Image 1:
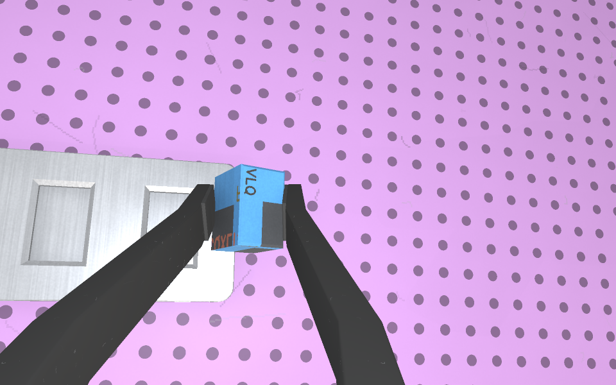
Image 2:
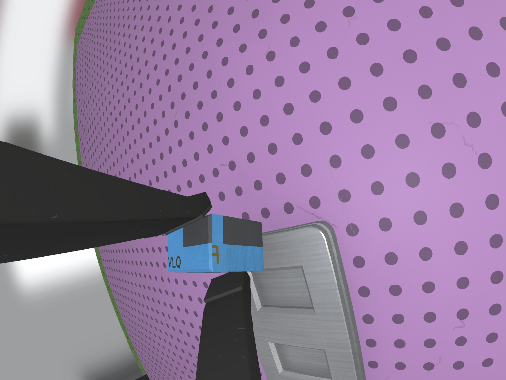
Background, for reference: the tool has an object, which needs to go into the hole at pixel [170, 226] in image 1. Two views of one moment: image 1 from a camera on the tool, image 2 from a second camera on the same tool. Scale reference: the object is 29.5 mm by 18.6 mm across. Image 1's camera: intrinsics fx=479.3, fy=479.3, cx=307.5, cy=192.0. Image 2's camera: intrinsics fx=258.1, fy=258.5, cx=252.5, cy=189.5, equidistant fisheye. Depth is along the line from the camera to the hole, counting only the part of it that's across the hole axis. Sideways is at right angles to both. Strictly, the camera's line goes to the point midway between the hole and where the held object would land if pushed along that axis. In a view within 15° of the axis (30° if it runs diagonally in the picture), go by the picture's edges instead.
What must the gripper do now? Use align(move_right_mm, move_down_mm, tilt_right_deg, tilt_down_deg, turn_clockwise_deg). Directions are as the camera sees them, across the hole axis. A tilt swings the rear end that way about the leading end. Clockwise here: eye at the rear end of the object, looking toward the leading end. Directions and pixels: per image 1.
align(-24.8, 3.5, -20, -1, 0)

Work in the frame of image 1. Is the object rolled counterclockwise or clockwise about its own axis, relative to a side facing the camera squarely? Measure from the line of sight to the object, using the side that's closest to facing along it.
clockwise
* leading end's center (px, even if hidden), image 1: [233, 215]
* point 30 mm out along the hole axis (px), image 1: [168, 213]
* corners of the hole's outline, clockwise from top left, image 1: [149, 190], [196, 192], [192, 263], [143, 262]
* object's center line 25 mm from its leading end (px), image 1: [262, 206]
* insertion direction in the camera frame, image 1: [-0.24, 0.23, 0.94]
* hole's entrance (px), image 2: [277, 291]
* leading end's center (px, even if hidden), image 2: [238, 249]
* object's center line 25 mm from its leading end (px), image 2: [186, 246]
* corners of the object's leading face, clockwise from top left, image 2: [217, 234], [261, 225], [263, 268], [218, 270]
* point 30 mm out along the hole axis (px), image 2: [231, 323]
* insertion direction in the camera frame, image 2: [0.65, -0.14, 0.75]
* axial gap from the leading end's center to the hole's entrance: 12.1 mm
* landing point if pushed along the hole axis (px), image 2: [256, 241]
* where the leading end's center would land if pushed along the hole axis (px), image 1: [231, 221]

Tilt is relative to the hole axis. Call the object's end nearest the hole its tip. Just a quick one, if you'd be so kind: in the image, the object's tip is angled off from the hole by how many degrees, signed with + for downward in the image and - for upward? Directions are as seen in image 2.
+19°
